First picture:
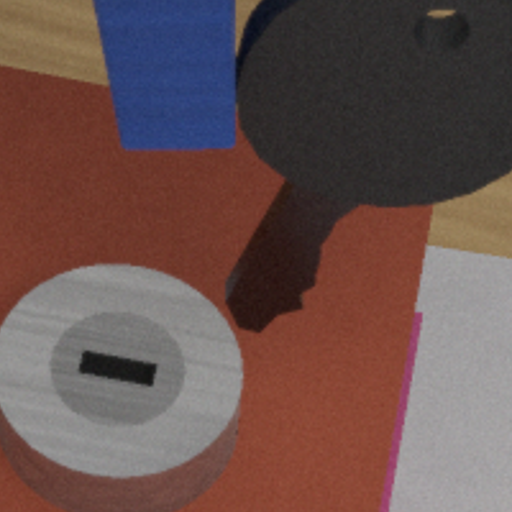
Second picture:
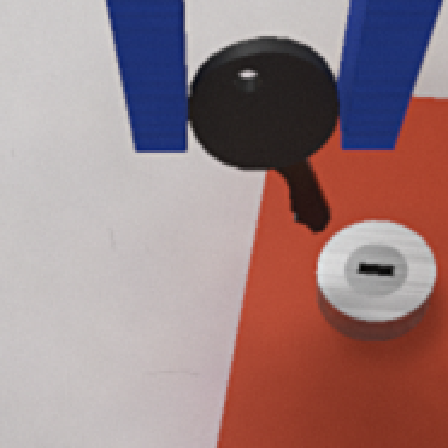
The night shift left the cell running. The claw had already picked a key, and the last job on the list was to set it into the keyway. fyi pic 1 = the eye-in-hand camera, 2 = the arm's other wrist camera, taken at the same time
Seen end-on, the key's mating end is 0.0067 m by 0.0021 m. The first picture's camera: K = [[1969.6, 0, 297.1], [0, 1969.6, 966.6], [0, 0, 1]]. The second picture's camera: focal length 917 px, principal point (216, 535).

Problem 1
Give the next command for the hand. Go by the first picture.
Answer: Tilt the key's tail end 17° left, pivoting on its tip. Turn it 10° clockwise, as seen from its tail end. Move the key 11.7 mm left and 1.9 mm to the far side. Then guide it straight in.
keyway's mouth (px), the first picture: (117, 368)
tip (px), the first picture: (248, 320)
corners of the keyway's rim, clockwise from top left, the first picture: (83, 350), (157, 364), (152, 387), (77, 372)
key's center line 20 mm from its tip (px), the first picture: (338, 177)
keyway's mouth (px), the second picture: (376, 269)
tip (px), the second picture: (318, 228)
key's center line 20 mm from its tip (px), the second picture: (285, 156)
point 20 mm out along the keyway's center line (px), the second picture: (384, 203)
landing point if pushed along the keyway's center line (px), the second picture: (317, 263)
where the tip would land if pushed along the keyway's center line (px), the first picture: (241, 394)
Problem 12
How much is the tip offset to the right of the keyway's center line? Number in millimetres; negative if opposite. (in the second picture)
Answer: -11.9
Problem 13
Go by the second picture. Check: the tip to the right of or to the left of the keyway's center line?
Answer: left
